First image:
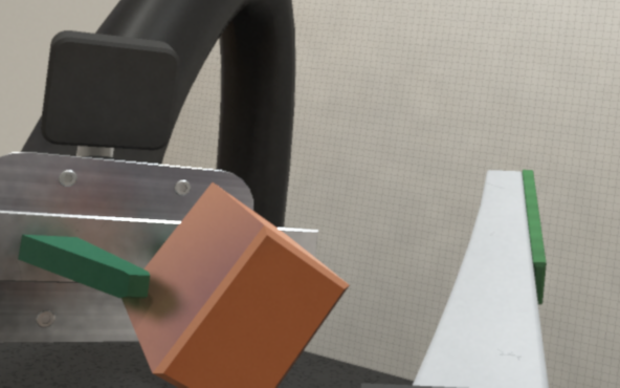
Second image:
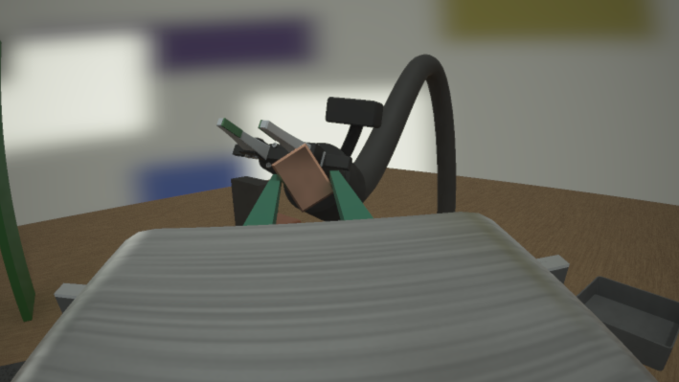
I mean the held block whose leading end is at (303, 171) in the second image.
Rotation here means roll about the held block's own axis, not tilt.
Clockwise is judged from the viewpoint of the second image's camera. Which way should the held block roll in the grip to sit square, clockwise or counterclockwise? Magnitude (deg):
Clockwise, 29°

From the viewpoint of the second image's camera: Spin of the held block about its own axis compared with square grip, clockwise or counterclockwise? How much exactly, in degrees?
Counterclockwise, 29°

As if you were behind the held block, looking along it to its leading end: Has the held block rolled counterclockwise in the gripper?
Yes

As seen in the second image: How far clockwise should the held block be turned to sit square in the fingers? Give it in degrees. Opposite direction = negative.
29
